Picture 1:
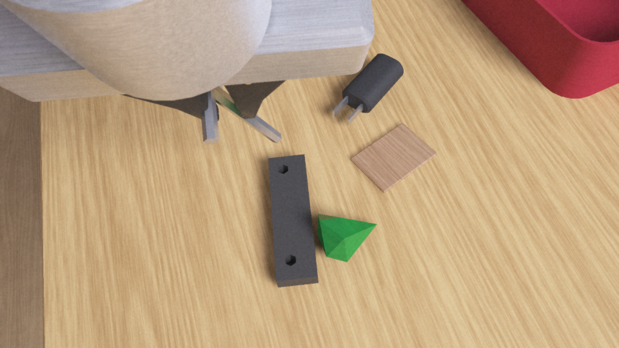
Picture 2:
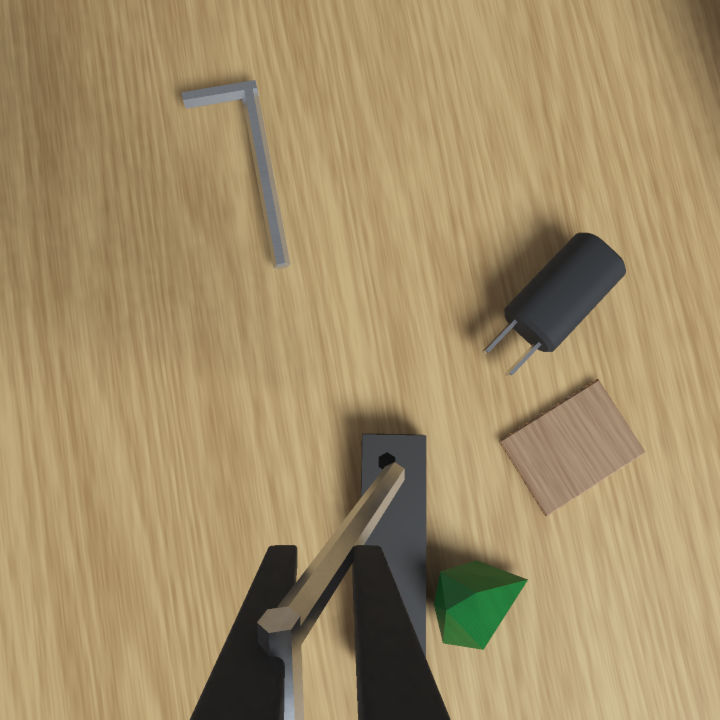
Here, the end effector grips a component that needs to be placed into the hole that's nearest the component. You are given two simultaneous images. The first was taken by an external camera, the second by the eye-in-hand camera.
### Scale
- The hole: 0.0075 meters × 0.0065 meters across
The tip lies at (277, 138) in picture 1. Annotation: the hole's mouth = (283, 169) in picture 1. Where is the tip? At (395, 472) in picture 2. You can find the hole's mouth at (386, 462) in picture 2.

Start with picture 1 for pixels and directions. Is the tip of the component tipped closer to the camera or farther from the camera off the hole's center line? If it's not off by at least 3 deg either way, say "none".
farther

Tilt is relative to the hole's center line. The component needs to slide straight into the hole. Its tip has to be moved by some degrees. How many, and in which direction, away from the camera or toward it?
13 degrees, toward the camera.

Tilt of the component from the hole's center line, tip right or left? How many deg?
20 deg right
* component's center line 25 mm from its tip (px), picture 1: (258, 124)
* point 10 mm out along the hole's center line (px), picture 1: (281, 160)
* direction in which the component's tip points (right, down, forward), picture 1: [0.36, 0.24, 0.90]
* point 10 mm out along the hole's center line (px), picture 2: (388, 464)
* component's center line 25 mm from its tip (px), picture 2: (372, 505)
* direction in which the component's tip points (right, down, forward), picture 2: [0.31, -0.13, 0.94]
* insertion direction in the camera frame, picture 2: [-0.02, 0.12, 0.99]
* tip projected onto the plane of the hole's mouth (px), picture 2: (386, 462)
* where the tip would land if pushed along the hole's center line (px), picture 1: (283, 169)
